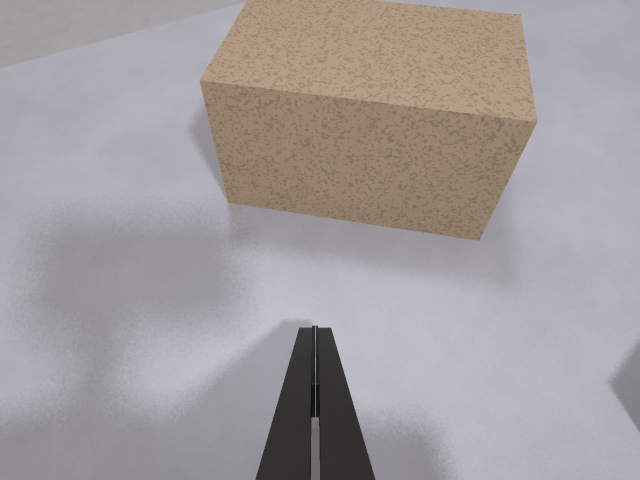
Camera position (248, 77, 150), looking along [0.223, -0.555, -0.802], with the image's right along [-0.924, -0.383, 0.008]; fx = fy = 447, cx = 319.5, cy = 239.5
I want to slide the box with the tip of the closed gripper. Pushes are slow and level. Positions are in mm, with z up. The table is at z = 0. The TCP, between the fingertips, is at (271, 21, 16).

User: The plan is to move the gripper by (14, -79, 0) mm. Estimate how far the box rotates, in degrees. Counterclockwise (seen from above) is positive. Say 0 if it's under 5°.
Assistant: 0
